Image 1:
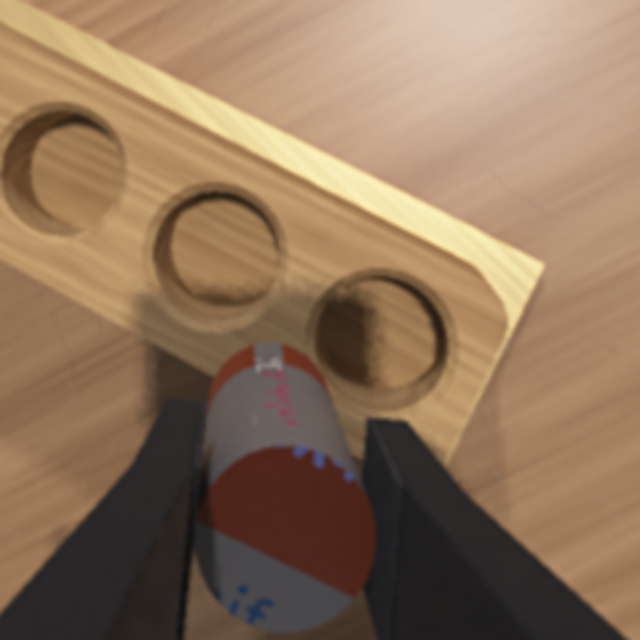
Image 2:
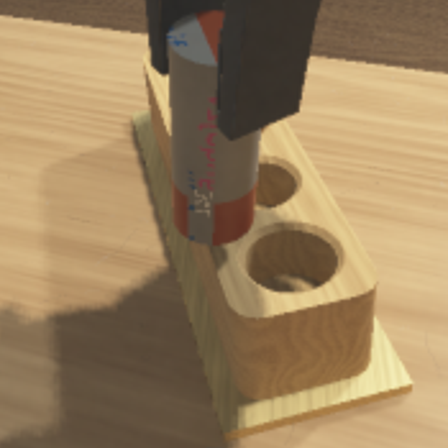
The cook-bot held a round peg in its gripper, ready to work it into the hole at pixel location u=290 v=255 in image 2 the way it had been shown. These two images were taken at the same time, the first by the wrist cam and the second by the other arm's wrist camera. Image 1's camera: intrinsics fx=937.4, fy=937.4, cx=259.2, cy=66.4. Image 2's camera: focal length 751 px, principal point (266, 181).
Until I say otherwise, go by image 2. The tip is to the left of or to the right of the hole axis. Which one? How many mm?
21.4 mm left
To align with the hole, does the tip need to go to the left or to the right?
right
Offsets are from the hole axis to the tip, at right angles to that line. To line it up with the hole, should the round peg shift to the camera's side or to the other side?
the camera's side
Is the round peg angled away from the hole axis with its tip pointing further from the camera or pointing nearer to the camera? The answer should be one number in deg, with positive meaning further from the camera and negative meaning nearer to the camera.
7
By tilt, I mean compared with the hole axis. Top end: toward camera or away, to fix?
away
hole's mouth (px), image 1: (380, 345)
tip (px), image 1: (269, 404)
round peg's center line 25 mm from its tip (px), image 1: (274, 448)
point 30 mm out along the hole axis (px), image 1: (380, 383)
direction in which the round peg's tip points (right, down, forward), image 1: [-0.03, 0.07, 1.00]
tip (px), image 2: (213, 215)
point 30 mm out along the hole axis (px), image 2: (289, 168)
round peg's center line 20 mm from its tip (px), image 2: (214, 163)
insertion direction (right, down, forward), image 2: [0.03, 0.81, 0.59]
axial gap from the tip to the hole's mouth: 8.1 mm
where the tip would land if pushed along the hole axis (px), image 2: (215, 236)
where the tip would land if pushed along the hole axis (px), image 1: (273, 393)
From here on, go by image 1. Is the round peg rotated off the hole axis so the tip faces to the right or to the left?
left
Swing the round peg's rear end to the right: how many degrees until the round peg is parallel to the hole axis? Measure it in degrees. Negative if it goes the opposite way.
-9
